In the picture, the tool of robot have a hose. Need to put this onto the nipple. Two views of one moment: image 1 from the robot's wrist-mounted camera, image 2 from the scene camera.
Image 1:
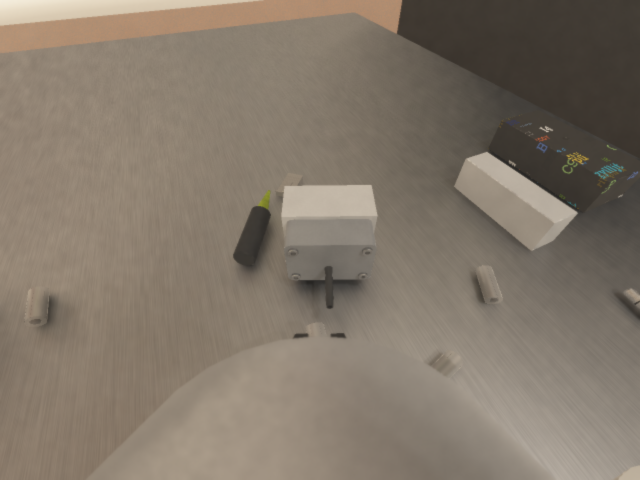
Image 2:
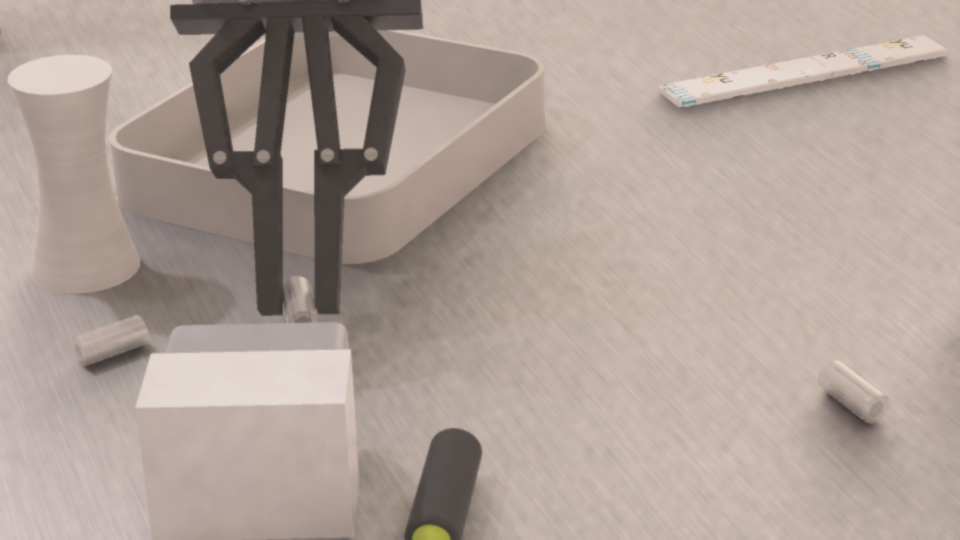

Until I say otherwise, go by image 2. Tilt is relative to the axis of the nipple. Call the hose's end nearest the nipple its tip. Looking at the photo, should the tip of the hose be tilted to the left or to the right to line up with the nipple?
To the left.

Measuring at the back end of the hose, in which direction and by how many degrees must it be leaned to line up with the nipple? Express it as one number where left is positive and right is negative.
-10°

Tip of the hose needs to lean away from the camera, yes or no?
Yes

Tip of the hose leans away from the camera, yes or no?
No

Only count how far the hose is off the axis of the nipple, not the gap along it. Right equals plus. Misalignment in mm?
9 mm

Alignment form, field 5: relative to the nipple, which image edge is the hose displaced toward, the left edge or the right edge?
Right edge

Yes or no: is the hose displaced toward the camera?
Yes

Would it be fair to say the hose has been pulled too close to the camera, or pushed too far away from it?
pulled

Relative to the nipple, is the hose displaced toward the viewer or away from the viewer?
Toward the viewer
